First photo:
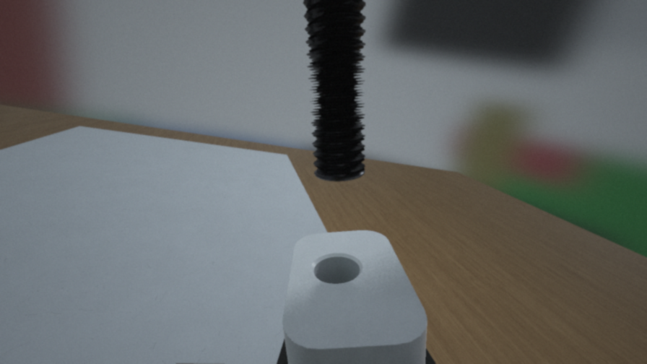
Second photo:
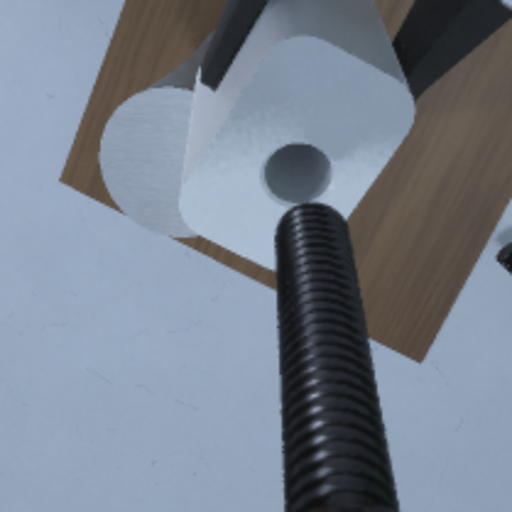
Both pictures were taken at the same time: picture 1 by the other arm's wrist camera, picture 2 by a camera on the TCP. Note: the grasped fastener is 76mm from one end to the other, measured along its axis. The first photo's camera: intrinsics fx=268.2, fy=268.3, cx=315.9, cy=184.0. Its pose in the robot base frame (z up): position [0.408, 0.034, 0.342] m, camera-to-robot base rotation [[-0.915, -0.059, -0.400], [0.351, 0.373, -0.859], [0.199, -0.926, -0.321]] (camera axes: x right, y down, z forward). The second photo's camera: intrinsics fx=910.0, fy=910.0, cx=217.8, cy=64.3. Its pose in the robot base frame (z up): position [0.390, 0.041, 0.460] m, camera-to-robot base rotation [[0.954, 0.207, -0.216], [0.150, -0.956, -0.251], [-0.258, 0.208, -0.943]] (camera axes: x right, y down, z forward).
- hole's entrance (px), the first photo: (336, 266)
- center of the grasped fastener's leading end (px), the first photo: (339, 174)
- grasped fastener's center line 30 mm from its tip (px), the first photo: (335, 27)
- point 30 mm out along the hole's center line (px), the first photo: (329, 161)
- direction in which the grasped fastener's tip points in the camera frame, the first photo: [0.06, 0.95, 0.32]
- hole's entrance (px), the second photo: (298, 175)
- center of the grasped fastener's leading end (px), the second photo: (311, 233)
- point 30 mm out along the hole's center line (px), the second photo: (307, 269)
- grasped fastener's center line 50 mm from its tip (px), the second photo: (337, 476)
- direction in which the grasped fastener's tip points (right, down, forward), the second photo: [0.04, -0.35, 0.94]
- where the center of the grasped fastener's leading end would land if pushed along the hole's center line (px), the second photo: (302, 150)
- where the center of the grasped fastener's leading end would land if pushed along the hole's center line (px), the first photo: (345, 277)
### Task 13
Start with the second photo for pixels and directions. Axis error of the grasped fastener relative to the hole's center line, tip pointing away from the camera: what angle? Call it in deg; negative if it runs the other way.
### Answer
2.2
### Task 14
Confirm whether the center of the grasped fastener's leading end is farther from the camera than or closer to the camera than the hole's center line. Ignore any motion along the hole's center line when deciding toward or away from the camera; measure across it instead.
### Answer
closer
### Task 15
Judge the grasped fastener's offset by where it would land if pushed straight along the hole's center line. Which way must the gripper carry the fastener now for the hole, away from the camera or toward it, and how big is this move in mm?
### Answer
Away from the camera, 5.3 mm.
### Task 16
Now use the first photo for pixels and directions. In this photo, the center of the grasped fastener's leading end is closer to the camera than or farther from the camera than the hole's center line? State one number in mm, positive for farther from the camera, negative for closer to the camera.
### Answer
-4.9
